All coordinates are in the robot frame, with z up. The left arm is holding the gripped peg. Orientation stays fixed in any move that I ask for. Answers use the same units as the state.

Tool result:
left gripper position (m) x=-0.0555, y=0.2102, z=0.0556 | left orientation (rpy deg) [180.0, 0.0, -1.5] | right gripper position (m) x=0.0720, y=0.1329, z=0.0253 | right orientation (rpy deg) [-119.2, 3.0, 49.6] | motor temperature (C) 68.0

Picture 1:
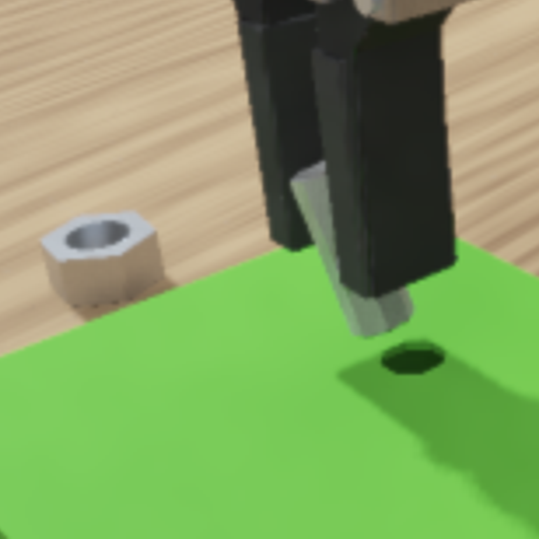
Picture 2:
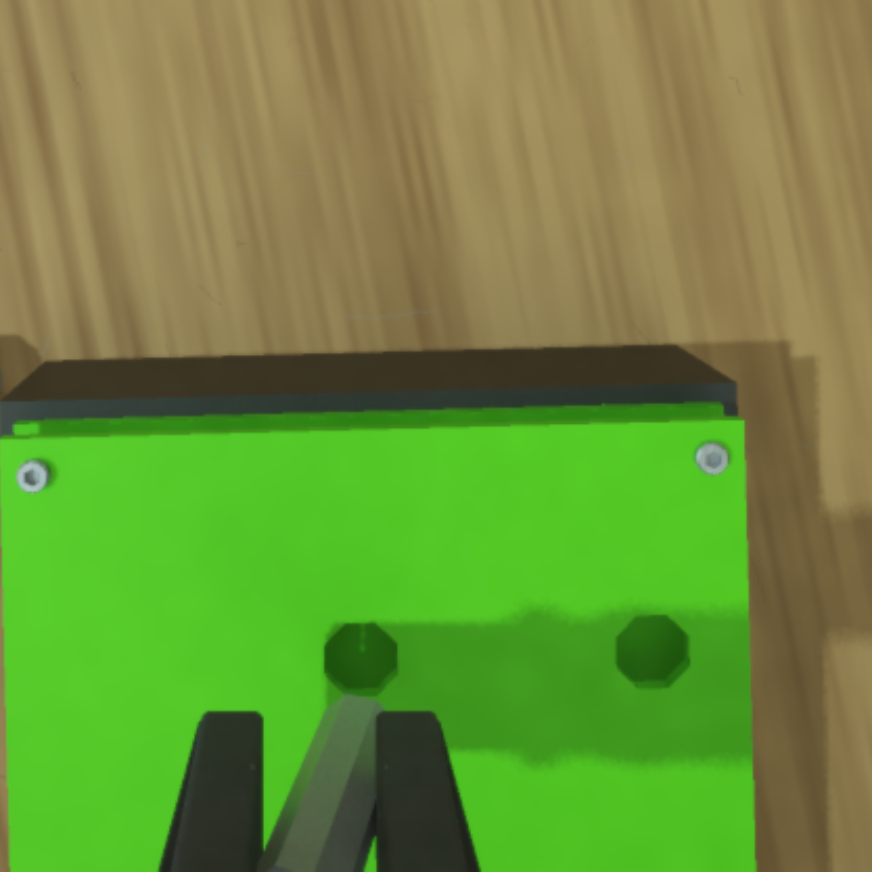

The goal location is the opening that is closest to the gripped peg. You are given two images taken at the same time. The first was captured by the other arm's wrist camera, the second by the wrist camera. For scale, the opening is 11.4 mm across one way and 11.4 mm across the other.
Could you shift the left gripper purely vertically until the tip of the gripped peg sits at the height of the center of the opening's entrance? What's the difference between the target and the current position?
x=0.0000, y=0.0000, z=-0.0087
